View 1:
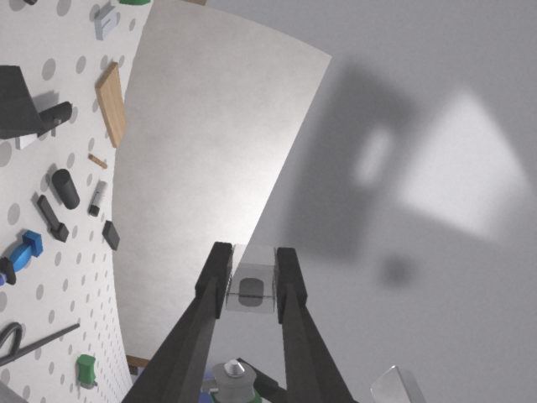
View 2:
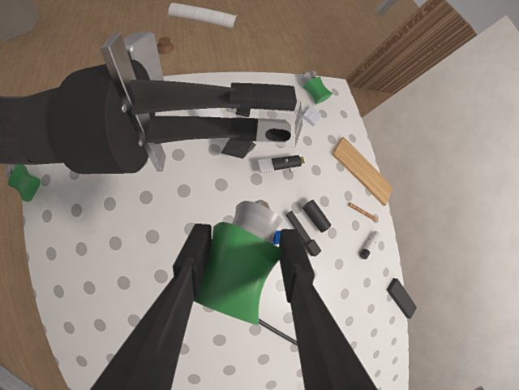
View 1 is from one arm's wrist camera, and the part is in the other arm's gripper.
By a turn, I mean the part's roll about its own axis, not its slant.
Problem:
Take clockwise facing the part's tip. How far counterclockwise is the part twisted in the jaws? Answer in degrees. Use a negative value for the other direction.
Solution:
+23
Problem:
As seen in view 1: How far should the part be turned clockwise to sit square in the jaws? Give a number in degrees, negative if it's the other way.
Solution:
+23
